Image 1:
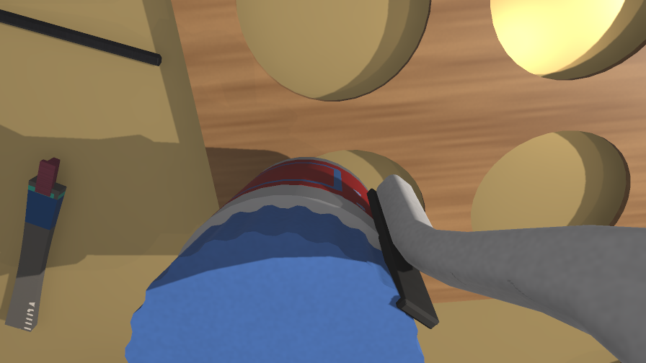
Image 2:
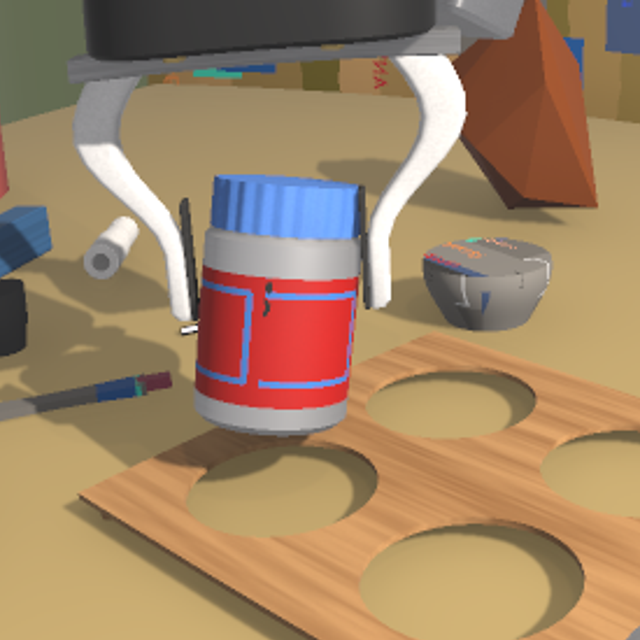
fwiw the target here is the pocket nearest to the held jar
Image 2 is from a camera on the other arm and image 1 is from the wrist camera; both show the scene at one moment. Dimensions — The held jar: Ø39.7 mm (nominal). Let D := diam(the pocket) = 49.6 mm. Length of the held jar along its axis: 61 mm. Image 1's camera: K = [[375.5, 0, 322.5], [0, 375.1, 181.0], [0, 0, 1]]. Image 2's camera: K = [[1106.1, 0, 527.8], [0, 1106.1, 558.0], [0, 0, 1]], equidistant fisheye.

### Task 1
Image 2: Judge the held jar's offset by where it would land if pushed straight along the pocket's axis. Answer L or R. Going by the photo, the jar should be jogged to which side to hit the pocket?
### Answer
R
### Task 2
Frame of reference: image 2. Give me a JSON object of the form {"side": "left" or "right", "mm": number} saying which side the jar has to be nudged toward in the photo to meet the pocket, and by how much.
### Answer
{"side": "right", "mm": 1.0}
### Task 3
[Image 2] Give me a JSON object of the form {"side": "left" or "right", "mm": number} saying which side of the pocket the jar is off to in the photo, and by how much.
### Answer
{"side": "left", "mm": 1.0}
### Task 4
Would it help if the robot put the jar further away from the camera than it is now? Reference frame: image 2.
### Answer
No
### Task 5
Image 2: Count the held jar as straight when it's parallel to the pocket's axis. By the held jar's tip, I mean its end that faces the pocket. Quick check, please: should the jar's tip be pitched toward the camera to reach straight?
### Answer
No
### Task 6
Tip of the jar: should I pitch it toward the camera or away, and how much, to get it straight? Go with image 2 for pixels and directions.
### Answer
Away, 9°
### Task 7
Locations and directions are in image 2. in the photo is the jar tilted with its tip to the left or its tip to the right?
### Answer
left
